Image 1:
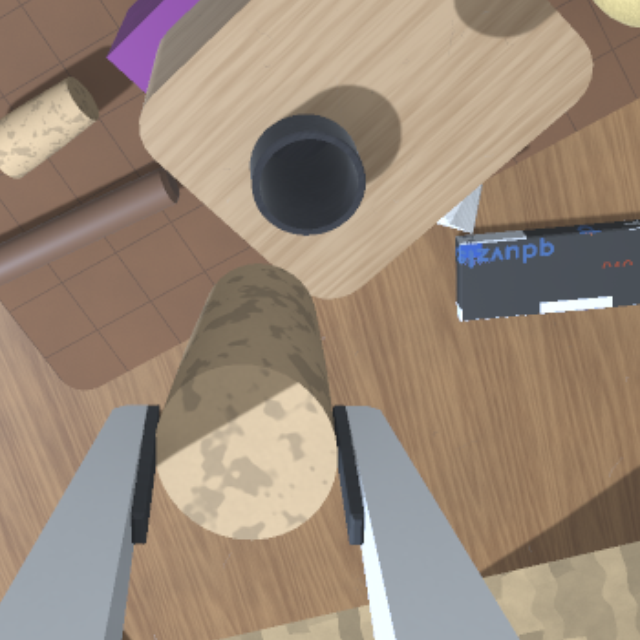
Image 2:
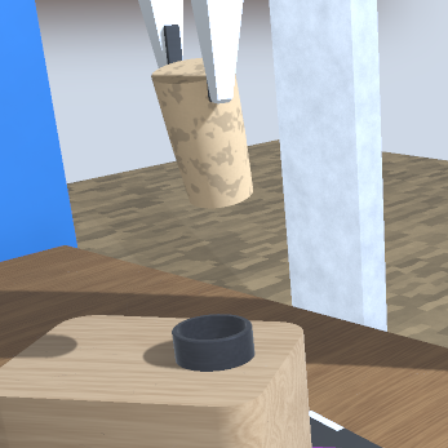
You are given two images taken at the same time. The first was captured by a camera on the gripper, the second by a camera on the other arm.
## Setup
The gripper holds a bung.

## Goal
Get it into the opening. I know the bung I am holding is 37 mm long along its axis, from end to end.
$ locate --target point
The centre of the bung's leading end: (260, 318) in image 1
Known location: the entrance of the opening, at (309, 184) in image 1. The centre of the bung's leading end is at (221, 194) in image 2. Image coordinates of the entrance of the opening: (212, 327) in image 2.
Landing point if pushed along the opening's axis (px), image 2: (236, 337)
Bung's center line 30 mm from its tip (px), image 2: (198, 94)
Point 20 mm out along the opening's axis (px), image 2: (205, 268)
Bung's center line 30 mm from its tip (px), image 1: (248, 420)

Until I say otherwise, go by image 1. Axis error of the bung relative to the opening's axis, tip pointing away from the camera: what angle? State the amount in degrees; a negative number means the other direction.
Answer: 11

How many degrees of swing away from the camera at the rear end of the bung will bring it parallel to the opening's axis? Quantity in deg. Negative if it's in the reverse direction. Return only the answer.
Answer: 11

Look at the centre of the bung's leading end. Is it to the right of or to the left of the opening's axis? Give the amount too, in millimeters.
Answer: Left, 13.5 mm

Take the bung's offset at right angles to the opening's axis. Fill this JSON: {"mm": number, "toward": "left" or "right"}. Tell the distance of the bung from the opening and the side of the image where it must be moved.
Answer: {"mm": 13.5, "toward": "right"}
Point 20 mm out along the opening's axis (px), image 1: (320, 230)
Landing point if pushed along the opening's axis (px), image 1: (249, 192)
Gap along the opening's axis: 45.8 mm

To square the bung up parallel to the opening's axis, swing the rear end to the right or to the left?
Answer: Right
